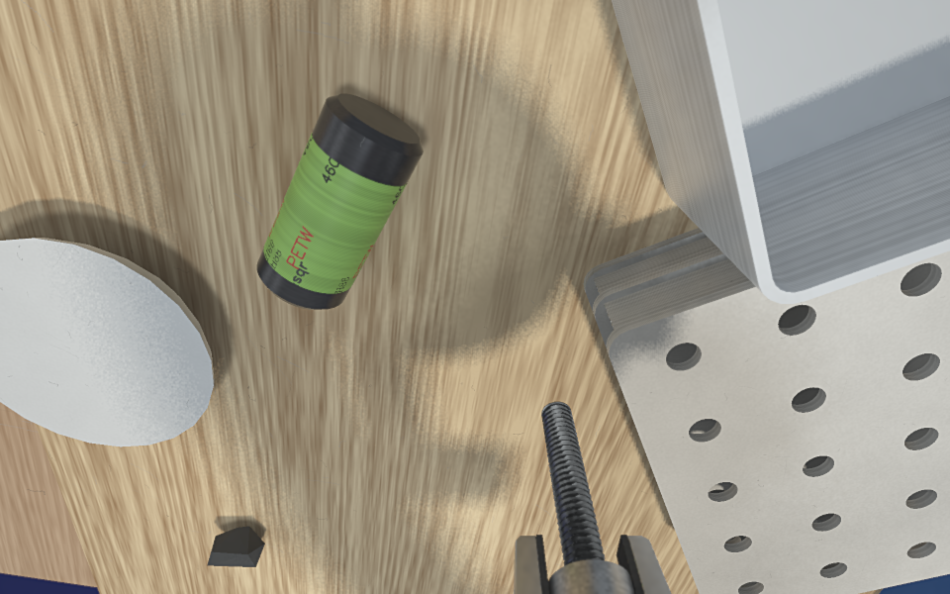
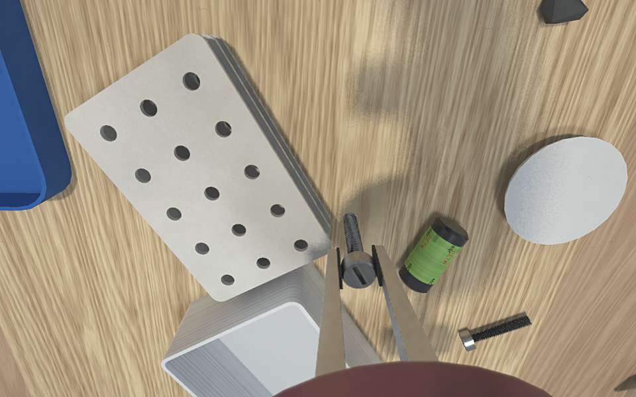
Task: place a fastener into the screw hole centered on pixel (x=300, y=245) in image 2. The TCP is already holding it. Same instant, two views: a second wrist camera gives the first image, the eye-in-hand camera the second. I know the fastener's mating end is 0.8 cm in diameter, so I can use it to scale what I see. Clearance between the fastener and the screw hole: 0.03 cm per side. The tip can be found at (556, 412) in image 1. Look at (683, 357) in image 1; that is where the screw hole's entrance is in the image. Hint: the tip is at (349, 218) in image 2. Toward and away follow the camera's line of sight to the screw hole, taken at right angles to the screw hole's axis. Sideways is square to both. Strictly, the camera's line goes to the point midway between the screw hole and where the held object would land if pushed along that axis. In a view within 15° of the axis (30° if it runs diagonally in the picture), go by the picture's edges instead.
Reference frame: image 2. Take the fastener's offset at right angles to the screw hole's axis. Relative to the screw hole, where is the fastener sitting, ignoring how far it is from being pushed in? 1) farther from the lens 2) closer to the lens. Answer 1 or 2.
2
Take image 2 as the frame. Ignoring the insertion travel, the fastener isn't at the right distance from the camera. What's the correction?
Move it farther from the camera.
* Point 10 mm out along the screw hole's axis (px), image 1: (698, 383)
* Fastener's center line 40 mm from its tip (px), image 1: (583, 557)
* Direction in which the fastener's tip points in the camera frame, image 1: [0.00, -0.50, 0.86]
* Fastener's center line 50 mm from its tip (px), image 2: (358, 271)
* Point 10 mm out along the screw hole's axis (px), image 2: (300, 255)
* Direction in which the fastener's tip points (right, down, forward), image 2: [0.00, -0.42, 0.91]
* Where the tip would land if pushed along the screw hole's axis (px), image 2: (349, 217)
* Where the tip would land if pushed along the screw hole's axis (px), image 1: (555, 408)
